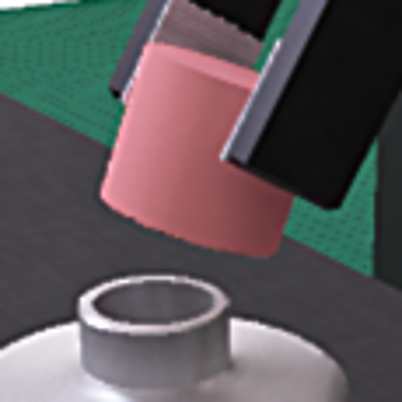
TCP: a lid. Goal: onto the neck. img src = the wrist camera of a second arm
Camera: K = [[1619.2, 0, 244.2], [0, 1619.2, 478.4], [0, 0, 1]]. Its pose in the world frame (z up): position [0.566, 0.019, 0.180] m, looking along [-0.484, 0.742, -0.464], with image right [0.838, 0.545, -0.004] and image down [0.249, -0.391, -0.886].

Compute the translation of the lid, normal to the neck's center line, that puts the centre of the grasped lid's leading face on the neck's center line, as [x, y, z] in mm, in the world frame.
[-3.1, -6.2, 0.0]

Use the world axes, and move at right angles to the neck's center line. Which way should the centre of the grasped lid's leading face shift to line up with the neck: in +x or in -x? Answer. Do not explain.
-x

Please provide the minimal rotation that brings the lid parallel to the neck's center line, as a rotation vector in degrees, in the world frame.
[17, -11, 0]

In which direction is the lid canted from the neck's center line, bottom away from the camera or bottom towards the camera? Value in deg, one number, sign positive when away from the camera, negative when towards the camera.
-7

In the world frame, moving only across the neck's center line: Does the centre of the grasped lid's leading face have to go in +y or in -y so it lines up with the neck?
-y

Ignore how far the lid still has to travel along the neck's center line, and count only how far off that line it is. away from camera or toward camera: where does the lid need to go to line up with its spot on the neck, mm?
toward camera, 3 mm

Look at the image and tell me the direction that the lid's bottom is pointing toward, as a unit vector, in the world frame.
[-0.20, -0.29, -0.94]
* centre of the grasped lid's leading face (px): (189, 223)
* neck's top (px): (153, 301)
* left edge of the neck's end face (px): (80, 303)
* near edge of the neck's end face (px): (153, 329)
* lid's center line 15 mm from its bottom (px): (217, 135)
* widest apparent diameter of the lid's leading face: 184 px
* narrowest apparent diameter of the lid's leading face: 34 px
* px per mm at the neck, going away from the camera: 2.2
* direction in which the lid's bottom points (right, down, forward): [-0.32, 0.89, 0.32]
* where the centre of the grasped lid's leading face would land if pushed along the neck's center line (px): (190, 294)
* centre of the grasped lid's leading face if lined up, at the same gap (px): (151, 230)
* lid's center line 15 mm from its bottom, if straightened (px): (187, 132)
